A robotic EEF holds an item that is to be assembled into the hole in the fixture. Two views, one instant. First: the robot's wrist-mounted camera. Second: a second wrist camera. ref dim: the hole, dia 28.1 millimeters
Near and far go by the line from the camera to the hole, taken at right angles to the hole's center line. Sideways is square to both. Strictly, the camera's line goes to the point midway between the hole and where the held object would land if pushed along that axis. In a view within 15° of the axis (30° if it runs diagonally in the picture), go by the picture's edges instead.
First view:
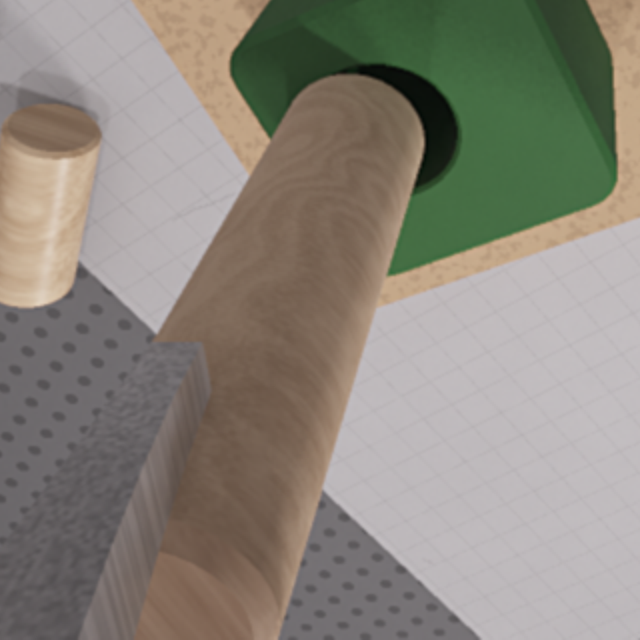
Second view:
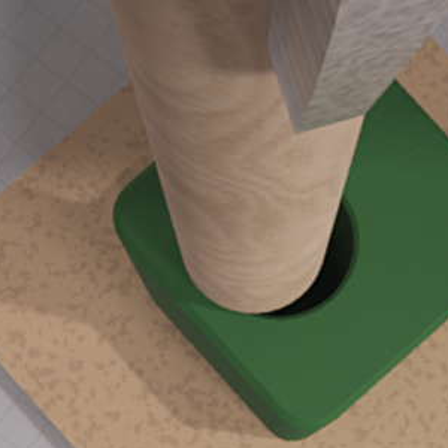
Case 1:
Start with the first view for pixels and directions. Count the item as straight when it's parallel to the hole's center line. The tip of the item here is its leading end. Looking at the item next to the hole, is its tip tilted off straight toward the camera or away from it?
Its tip is tilted off away from the camera.
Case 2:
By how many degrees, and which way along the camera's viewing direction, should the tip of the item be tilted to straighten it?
1.9° toward the camera
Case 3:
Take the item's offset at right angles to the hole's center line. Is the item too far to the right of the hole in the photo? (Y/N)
N
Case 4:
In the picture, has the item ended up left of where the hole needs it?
Yes
